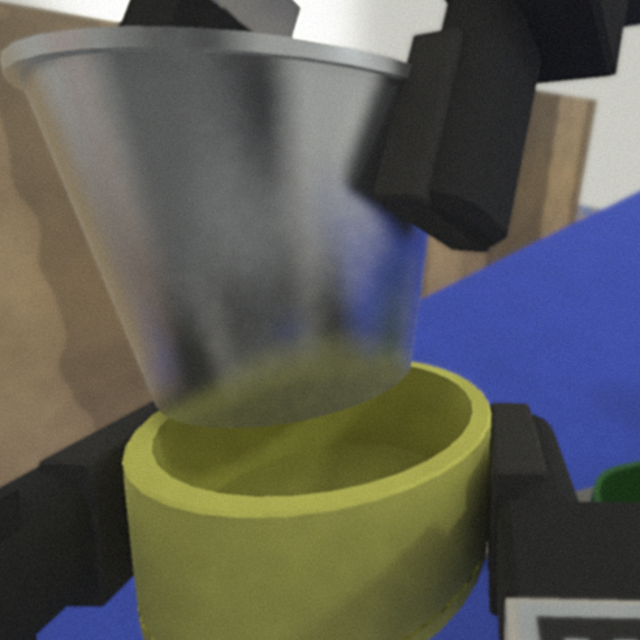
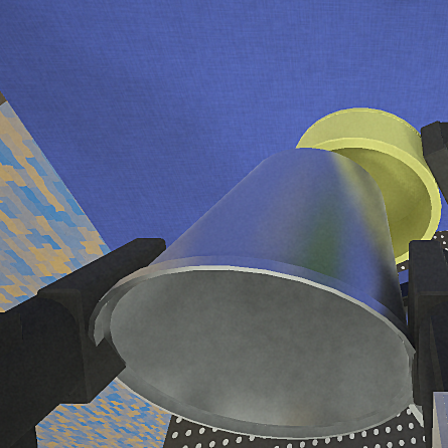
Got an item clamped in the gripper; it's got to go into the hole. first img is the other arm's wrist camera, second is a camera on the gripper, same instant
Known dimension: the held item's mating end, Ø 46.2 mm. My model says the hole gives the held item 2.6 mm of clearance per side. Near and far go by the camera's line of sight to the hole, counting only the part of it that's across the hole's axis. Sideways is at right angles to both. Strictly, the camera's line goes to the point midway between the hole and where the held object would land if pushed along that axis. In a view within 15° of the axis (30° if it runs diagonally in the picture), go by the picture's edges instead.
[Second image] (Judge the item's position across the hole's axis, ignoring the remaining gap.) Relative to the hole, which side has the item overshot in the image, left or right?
Left
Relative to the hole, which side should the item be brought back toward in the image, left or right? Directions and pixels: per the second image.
Right
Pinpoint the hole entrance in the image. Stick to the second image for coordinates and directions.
(357, 212)
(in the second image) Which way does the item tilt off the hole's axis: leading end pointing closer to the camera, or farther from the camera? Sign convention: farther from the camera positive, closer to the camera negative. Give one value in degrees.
-3
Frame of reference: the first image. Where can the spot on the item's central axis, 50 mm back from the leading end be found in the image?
(269, 106)
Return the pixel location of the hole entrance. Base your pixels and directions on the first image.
(328, 407)
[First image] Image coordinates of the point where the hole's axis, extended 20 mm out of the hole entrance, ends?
(325, 297)
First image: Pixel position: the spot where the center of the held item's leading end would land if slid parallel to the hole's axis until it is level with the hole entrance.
(296, 384)
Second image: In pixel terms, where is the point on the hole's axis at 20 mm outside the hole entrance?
(351, 254)
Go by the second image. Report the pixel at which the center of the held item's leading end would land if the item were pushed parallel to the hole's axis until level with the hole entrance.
(317, 200)
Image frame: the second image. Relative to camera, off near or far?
Near
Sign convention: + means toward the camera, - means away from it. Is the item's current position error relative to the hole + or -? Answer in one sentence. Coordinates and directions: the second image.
The error is +.
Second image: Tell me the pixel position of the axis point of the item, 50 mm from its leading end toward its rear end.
(264, 363)
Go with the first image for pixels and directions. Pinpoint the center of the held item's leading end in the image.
(295, 369)
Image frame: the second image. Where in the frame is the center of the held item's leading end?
(315, 206)
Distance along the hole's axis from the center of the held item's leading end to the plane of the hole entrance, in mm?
3.2 mm
